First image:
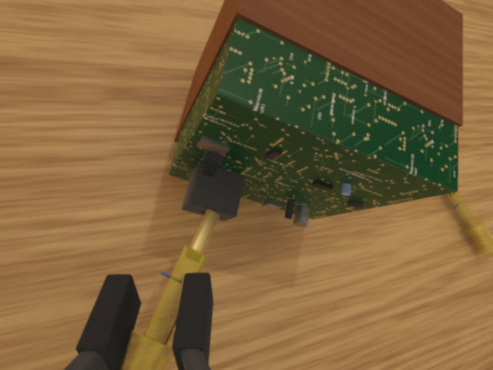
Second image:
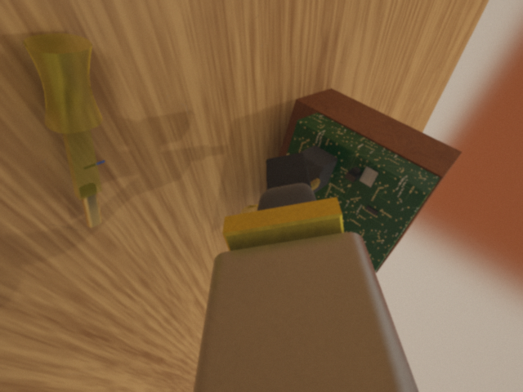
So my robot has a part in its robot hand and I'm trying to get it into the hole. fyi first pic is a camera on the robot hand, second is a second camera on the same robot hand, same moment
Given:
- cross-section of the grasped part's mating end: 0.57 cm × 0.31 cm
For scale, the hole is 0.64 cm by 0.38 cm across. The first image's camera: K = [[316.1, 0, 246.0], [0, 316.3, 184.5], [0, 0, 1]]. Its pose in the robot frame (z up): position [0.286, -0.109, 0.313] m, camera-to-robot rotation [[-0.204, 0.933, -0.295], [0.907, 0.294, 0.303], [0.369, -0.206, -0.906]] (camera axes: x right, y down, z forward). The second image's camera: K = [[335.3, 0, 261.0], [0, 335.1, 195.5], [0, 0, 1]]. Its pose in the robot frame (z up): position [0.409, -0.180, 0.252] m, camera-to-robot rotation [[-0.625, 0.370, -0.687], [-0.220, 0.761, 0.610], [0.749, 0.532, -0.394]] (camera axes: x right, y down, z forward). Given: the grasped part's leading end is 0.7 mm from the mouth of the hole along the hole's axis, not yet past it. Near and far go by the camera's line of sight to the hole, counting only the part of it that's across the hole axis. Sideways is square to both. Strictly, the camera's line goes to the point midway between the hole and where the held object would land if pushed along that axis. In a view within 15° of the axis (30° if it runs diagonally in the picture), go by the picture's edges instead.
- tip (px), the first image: (213, 212)
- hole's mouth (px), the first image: (208, 213)
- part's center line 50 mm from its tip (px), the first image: (148, 353)
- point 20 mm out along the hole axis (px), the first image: (195, 263)
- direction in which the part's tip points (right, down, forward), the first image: [0.35, -0.82, 0.46]
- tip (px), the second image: (316, 183)
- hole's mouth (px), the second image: (304, 174)
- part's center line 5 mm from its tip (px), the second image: (313, 185)
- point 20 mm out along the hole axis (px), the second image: (283, 187)
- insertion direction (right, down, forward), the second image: [0.62, -0.37, 0.69]
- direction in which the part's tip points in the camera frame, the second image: [0.47, -0.26, 0.84]
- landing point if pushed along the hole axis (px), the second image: (317, 182)
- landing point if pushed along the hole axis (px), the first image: (213, 210)

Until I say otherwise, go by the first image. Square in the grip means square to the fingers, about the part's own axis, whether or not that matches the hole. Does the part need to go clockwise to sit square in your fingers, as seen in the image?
No

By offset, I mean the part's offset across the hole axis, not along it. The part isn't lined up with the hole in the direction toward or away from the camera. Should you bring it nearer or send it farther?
Farther

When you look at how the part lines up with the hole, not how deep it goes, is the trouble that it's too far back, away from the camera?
No

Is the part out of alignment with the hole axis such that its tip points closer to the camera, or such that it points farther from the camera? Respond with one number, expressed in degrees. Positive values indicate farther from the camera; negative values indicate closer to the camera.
9

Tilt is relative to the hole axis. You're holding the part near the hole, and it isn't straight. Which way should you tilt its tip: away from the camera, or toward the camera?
toward

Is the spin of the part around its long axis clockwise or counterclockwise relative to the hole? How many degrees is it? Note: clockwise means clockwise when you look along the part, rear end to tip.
counterclockwise, 1 degree

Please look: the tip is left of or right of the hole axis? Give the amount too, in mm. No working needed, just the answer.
right, 2.0 mm

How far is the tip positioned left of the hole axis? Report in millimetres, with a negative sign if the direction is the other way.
-2.0

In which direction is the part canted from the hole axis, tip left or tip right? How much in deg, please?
right, 10 degrees

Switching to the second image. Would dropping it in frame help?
No

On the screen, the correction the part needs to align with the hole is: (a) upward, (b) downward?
(a) upward

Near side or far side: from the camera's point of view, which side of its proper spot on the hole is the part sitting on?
Near side
